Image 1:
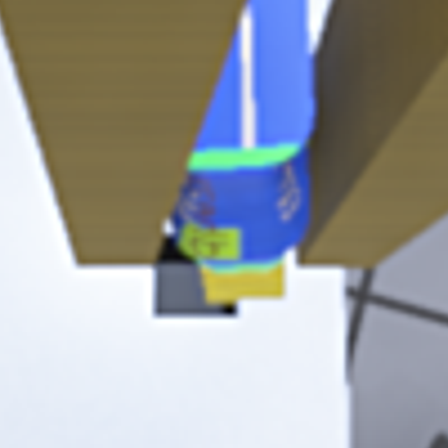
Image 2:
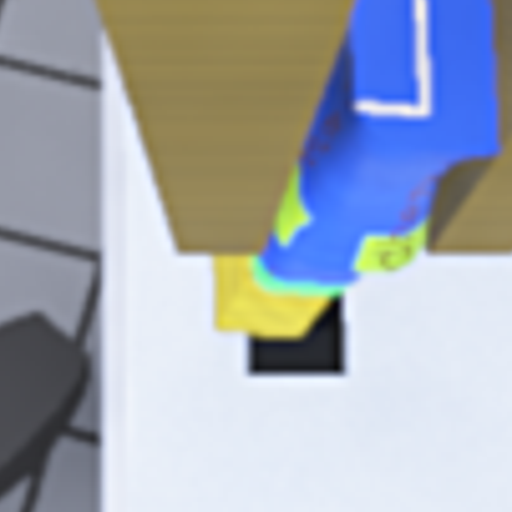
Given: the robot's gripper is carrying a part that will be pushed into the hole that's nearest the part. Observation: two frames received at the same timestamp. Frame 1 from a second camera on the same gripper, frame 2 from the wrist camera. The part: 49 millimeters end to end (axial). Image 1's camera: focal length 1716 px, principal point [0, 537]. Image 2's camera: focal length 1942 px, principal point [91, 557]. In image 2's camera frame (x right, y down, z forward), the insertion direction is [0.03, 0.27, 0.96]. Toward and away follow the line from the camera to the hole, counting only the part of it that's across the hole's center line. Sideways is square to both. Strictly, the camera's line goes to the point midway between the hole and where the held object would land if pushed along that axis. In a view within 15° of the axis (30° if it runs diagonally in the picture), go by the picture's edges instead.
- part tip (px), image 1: [245, 264]
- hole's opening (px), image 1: [195, 274]
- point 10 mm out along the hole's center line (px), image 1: [209, 245]
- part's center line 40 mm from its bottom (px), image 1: [233, 98]
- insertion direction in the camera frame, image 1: [-0.03, 0.14, 0.99]
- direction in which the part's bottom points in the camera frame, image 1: [0.16, 0.17, 0.97]
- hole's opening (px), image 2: [295, 329]
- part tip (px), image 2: [253, 295]
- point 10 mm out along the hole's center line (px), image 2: [304, 285]
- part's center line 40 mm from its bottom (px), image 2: [394, 85]
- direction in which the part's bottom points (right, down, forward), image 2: [-0.16, 0.23, 0.96]
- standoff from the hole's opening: 6 mm
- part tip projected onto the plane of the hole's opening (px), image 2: [250, 321]
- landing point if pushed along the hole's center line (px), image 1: [235, 282]
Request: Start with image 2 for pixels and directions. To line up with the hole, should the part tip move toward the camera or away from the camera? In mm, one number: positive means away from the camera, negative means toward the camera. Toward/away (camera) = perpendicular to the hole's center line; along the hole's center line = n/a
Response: 0
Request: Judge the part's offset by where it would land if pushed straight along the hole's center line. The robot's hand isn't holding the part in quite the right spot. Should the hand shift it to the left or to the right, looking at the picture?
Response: It should shift it to the right.
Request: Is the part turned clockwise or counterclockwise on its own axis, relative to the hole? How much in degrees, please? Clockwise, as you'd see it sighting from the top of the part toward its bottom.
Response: 0°
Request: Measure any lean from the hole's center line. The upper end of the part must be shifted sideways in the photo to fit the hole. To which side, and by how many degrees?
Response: Left, 11°
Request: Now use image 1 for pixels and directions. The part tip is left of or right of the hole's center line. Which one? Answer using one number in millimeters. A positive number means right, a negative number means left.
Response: 4
